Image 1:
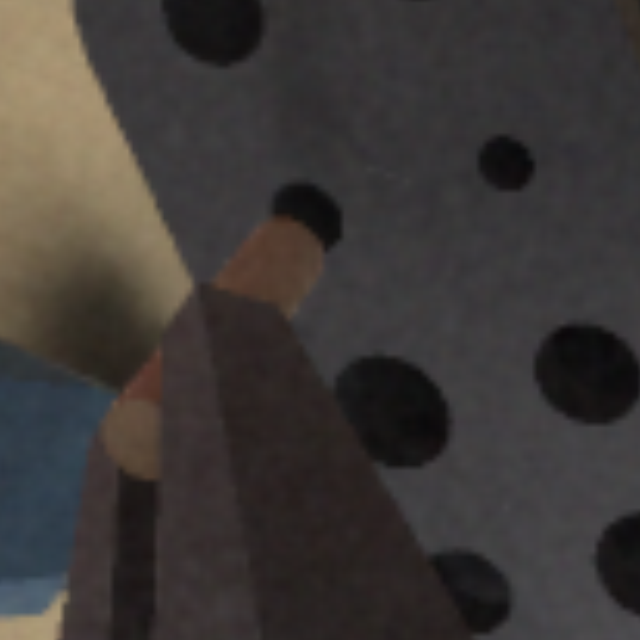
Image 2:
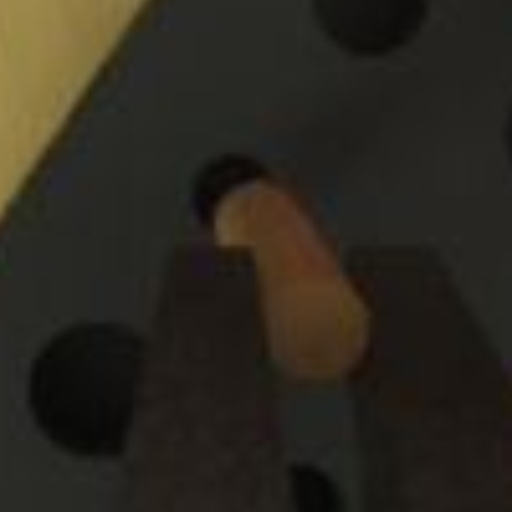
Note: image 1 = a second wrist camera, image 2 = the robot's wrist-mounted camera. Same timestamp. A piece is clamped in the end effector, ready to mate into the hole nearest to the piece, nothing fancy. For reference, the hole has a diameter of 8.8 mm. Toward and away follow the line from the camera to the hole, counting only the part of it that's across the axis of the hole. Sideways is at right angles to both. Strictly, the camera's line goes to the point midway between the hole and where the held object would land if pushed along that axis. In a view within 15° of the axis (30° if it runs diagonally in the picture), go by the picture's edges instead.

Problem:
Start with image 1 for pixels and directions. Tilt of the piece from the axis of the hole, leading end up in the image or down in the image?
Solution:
Up

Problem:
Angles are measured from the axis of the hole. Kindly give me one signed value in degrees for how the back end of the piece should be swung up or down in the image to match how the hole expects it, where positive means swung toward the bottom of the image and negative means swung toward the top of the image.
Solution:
-4°

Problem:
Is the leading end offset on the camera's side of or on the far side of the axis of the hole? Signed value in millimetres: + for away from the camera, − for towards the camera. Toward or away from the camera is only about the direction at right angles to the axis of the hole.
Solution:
-1.8

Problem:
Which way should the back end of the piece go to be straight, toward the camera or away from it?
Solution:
Away from the camera, by 3°.

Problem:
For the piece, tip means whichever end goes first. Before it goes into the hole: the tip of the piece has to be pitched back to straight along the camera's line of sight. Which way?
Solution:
Toward the lens

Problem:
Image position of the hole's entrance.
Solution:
[306, 218]

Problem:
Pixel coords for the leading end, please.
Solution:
[286, 254]

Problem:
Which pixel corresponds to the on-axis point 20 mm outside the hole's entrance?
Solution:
[225, 297]

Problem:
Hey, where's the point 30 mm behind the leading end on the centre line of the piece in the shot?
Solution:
[177, 398]

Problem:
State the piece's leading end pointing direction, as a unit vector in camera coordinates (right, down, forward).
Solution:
[0.50, -0.46, 0.74]

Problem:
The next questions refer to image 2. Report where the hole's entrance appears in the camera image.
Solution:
[234, 196]

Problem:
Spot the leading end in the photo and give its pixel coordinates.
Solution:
[257, 223]

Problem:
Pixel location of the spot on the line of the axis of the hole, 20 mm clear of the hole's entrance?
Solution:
[249, 223]

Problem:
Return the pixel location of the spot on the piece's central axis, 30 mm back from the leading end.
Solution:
[303, 304]

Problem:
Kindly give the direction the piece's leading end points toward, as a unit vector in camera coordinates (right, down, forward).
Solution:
[0.00, -0.21, 0.98]

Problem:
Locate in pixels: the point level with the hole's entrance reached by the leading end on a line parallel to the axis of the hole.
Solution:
[249, 210]

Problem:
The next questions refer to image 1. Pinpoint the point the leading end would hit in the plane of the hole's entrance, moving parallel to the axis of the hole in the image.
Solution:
[323, 216]

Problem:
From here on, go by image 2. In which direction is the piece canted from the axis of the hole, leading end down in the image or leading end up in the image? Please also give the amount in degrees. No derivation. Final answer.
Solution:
Up, 5 deg

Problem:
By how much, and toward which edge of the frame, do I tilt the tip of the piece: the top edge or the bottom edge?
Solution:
5° toward the bottom edge
